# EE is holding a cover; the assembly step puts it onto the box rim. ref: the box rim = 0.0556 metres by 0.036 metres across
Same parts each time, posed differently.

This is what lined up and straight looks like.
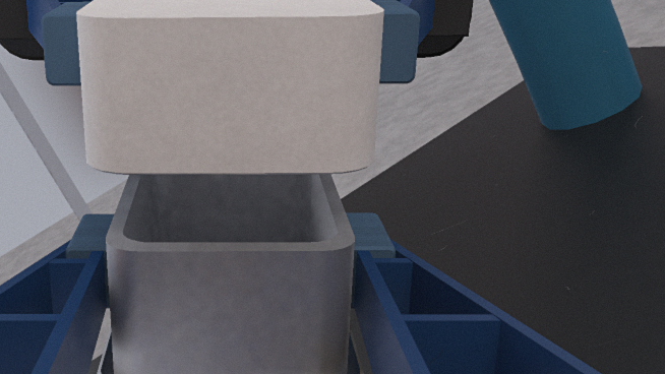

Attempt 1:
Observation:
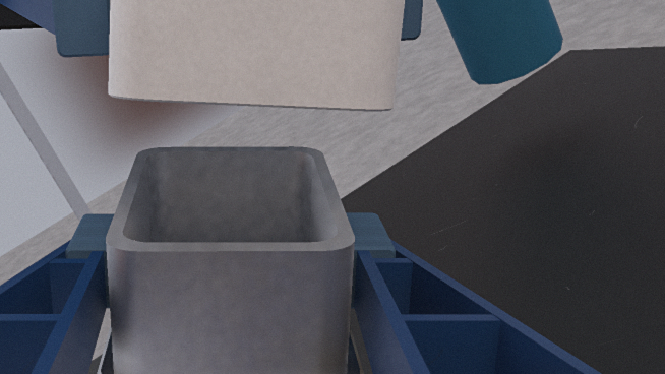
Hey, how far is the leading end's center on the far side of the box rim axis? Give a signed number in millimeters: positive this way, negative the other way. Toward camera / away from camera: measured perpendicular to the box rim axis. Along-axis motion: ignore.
3
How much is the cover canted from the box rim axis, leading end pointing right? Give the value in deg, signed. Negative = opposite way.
-3
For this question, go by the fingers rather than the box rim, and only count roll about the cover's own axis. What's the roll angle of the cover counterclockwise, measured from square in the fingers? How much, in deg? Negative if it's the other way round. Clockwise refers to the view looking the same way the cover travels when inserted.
1
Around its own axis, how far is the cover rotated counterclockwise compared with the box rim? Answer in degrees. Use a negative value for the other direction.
6
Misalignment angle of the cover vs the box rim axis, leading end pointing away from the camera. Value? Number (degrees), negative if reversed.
-8

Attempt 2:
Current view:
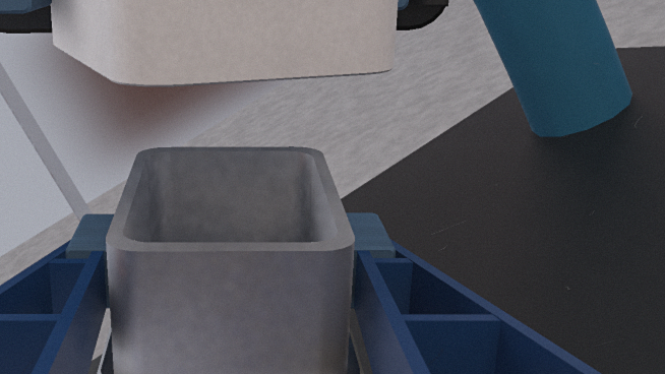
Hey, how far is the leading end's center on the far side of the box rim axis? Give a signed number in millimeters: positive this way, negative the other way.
0
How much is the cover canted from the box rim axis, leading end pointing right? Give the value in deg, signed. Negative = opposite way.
0
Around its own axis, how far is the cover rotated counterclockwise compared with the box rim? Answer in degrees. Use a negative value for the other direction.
20
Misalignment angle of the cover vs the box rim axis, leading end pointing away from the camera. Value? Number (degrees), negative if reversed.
-2
